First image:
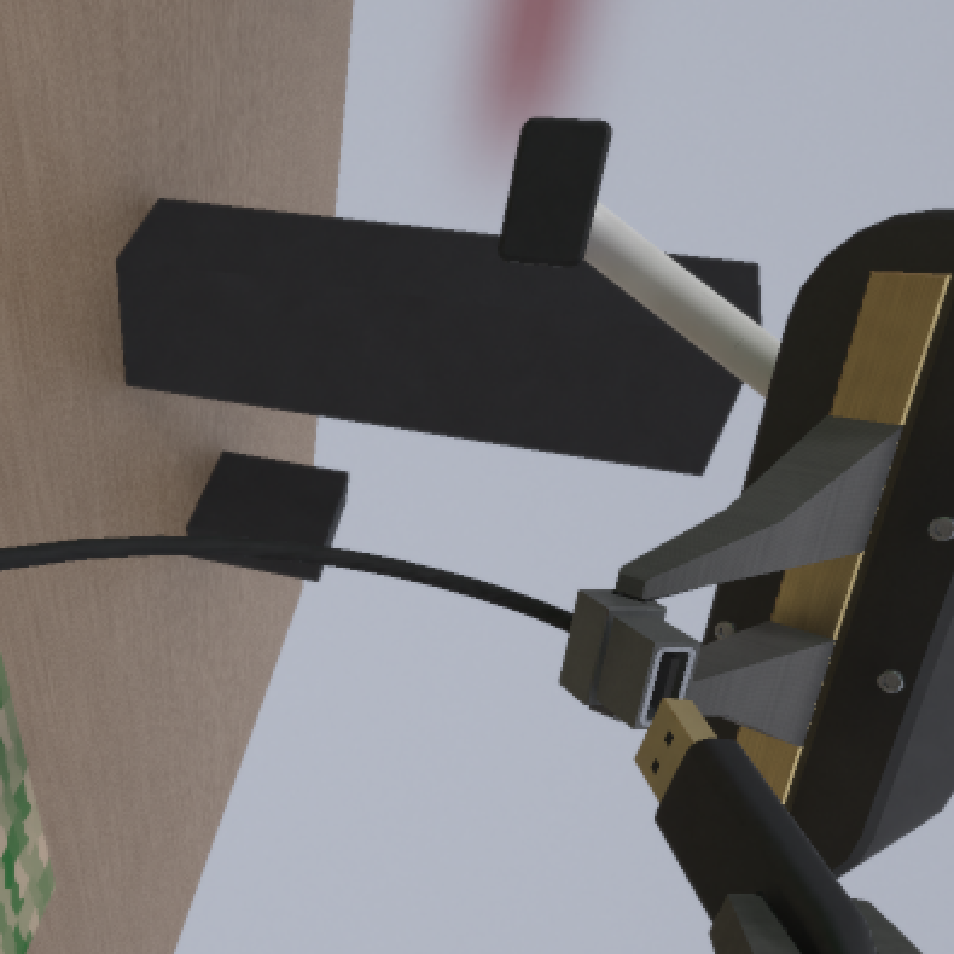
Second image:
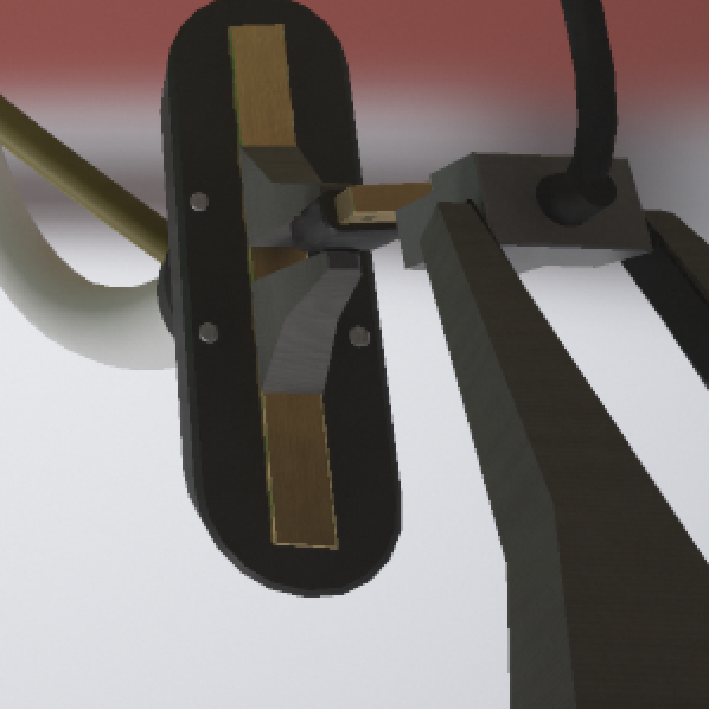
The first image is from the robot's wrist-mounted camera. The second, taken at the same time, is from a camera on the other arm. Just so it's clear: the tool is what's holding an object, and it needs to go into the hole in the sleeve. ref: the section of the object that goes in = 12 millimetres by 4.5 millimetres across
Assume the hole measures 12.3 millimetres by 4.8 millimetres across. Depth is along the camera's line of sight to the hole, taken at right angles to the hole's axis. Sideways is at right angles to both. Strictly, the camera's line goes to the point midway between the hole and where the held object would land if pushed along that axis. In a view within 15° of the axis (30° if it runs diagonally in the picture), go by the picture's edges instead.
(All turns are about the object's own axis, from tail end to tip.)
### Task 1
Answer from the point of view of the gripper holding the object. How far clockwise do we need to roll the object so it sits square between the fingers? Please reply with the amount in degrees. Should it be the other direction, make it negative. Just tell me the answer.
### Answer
-3
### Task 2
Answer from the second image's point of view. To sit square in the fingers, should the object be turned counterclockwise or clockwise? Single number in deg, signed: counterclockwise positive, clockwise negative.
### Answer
-3
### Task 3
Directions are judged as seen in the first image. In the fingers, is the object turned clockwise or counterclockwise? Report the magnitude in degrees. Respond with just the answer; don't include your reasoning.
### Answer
Clockwise, 3°
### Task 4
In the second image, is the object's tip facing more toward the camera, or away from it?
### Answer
Toward
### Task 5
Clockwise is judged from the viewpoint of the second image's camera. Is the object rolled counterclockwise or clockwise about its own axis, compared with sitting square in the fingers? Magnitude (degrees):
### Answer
Counterclockwise, 3°
